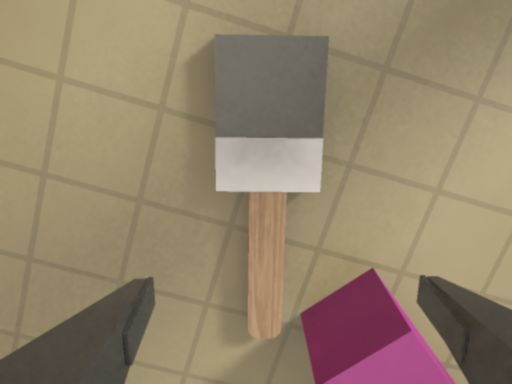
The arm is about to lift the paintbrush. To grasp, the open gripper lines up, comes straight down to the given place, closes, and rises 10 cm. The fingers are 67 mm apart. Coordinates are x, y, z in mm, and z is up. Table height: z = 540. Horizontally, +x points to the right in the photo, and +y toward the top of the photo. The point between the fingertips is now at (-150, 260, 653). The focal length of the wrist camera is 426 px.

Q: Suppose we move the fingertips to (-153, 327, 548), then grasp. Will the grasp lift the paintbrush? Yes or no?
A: Yes

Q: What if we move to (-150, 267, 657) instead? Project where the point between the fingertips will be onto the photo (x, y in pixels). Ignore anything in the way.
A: (289, 271)

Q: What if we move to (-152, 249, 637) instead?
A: (275, 294)

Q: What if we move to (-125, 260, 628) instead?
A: (360, 247)

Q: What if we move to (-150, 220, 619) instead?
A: (276, 340)

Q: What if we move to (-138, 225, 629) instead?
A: (314, 345)
